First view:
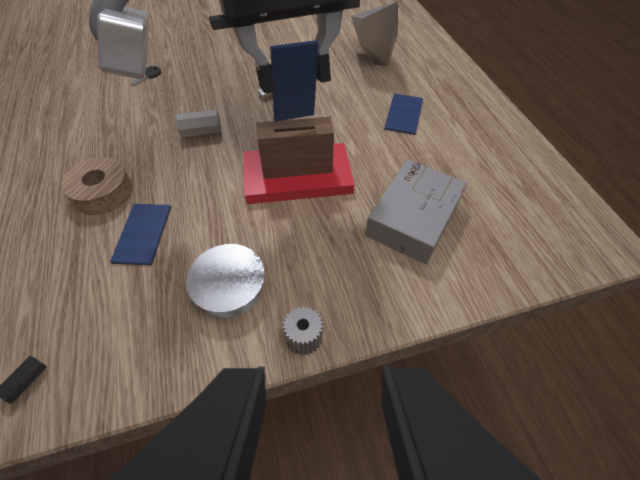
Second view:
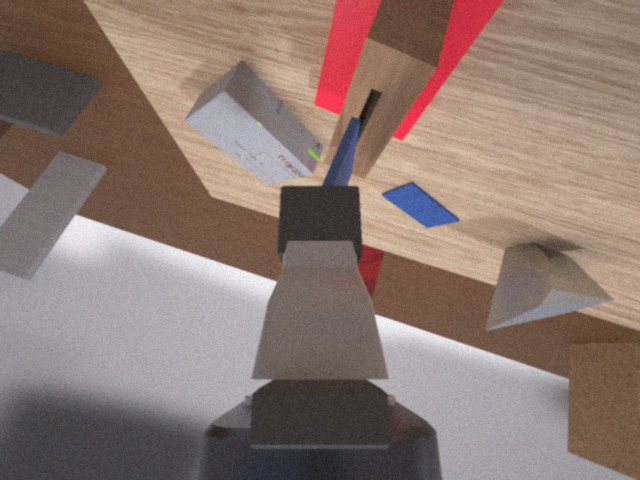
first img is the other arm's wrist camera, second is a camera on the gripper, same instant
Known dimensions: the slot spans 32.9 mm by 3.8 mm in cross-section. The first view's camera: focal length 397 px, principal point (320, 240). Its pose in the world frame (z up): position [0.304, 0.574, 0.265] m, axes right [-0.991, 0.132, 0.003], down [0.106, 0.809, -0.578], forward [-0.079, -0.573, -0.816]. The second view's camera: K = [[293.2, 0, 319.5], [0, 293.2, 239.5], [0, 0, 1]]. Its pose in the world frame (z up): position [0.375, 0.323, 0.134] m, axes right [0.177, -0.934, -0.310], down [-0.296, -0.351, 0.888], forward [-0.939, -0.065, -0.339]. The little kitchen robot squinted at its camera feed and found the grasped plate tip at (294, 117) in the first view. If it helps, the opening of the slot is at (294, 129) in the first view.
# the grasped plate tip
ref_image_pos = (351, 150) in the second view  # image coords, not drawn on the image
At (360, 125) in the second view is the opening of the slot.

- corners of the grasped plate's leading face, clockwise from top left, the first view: (273, 119), (313, 113), (314, 115), (274, 122)
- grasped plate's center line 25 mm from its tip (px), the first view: (294, 89)
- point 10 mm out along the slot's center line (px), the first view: (294, 118)
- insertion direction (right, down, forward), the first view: [0.00, 0.58, 0.82]
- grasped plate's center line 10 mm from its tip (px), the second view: (341, 173)
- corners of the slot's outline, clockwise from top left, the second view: (371, 88), (382, 92), (352, 153), (344, 150)
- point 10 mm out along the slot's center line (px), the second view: (353, 147)
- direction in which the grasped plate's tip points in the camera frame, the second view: [0.36, -0.88, 0.29]
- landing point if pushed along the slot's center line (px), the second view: (360, 125)
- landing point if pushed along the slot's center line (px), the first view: (294, 129)

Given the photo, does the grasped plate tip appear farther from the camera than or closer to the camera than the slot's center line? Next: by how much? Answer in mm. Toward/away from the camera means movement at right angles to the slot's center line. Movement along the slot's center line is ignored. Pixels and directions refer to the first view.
0.2 mm closer

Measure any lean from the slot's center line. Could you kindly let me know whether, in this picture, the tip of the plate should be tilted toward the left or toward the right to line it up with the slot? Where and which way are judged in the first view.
The tip should be tilted toward the right.

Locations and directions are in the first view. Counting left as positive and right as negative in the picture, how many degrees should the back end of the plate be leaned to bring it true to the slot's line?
3°

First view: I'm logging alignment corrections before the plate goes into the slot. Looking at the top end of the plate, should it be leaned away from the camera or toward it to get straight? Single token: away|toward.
away

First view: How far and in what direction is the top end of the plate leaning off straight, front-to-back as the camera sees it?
3° toward the camera

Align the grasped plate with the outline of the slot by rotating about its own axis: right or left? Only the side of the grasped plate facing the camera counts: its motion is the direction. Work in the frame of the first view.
left

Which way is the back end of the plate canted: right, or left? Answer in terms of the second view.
It's canted left.

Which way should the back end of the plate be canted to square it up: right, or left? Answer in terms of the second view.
It should be canted right.
